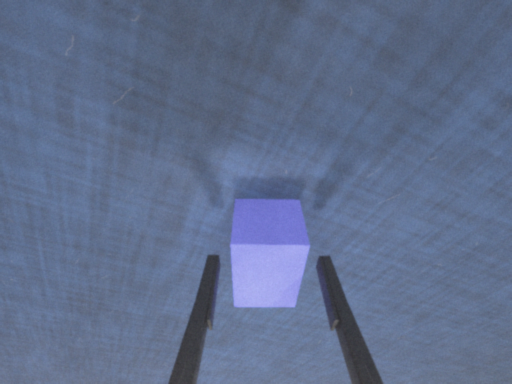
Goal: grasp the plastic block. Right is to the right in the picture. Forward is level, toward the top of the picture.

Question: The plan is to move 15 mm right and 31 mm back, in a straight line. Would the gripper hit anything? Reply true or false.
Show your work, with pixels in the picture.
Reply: Path of the gripper's tip: (268, 260) to (289, 289)
Height above the table: 35 mm to 35 mm
After 16 mm, a finger hits the plastic block at (233, 283).
Answer: true

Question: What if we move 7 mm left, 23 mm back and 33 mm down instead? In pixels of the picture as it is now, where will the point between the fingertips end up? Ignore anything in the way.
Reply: (256, 243)

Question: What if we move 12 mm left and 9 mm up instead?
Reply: (248, 274)

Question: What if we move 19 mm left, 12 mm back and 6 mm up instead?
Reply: (236, 280)

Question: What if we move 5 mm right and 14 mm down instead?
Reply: (275, 242)

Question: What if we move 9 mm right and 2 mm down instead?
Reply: (284, 257)

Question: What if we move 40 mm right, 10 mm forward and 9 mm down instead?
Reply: (336, 237)
